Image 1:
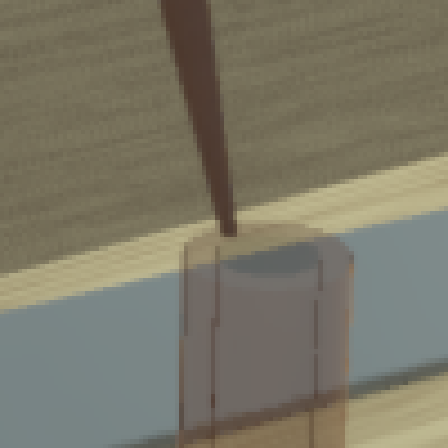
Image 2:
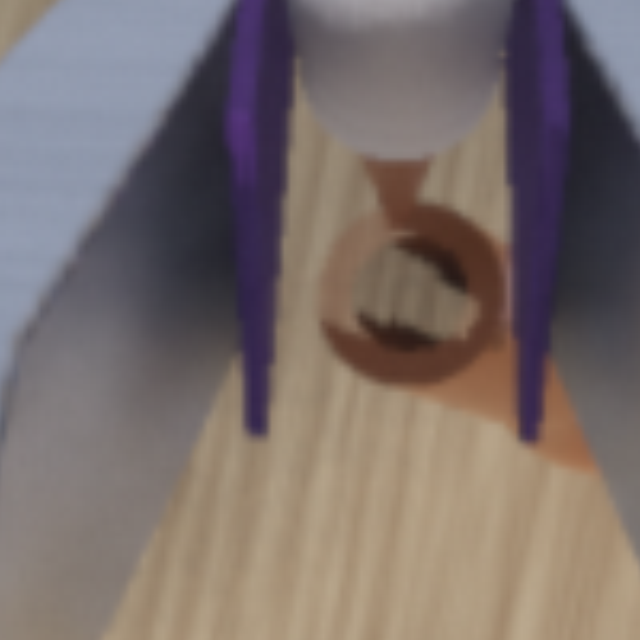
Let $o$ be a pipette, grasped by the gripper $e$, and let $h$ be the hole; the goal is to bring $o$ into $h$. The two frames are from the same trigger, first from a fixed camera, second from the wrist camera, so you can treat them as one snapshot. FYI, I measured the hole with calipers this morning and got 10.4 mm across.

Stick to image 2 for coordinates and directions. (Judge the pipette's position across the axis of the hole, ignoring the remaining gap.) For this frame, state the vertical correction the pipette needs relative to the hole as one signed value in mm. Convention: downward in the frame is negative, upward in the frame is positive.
-6 mm
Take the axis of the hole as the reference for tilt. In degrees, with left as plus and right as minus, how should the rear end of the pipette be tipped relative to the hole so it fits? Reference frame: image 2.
+15.8°
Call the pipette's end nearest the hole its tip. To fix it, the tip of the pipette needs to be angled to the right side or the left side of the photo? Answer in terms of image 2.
It needs to be angled to the right side.
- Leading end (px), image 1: x=229, y=235
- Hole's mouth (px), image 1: x=268, y=255
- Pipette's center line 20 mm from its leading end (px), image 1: x=190, y=36
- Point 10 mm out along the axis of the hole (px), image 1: x=271, y=162
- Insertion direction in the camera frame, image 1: [-0.08, 0.92, 0.39]
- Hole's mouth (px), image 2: x=409, y=294
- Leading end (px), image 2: x=396, y=220
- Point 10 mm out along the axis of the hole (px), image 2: x=377, y=277
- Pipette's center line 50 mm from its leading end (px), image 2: x=399, y=74
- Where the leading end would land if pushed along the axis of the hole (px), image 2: x=409, y=228
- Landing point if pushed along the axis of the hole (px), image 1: x=228, y=272
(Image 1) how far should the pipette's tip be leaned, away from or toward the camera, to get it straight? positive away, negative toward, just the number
+10.0°
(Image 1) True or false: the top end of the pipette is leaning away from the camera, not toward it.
True
